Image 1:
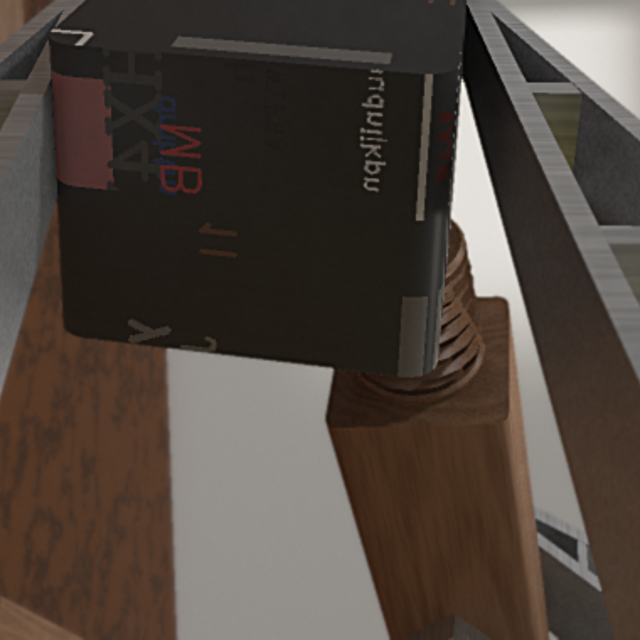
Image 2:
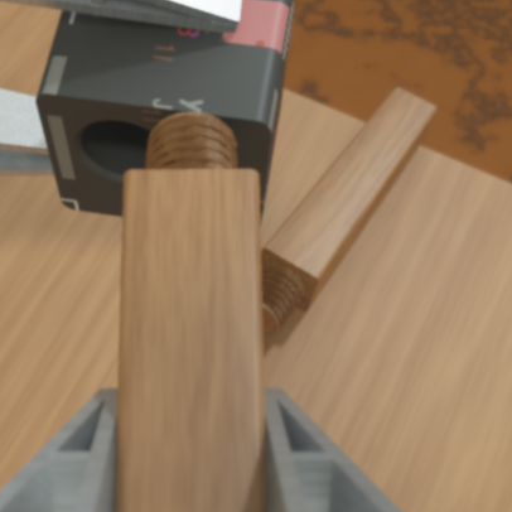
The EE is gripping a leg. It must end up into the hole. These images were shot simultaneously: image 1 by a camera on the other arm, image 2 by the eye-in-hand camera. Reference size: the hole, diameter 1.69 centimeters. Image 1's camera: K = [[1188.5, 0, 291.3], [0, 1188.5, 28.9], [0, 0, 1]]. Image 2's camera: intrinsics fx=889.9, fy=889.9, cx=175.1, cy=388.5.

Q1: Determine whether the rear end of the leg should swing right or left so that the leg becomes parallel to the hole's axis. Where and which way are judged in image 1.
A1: Left
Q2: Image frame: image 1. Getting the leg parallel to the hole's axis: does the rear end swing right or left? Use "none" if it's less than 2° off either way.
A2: Left
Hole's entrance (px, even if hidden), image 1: (306, 278)
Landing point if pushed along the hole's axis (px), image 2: (193, 134)
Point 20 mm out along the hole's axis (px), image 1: (302, 438)
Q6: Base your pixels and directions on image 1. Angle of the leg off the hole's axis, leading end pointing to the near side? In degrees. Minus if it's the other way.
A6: 9
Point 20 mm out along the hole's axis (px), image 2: (101, 245)
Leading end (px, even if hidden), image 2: (191, 145)
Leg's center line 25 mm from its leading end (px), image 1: (429, 405)
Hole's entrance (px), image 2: (123, 153)
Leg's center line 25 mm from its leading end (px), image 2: (191, 252)
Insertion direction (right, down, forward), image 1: [0.02, -0.94, -0.33]
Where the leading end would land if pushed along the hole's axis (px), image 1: (398, 225)
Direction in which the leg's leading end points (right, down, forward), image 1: [-0.20, -0.87, -0.45]
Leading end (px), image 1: (397, 245)
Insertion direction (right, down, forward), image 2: [0.18, -0.91, 0.36]
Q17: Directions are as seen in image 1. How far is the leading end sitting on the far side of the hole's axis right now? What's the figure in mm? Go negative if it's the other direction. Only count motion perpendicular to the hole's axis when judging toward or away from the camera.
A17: 12.5
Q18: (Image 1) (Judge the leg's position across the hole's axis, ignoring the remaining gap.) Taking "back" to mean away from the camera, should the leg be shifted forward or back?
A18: forward
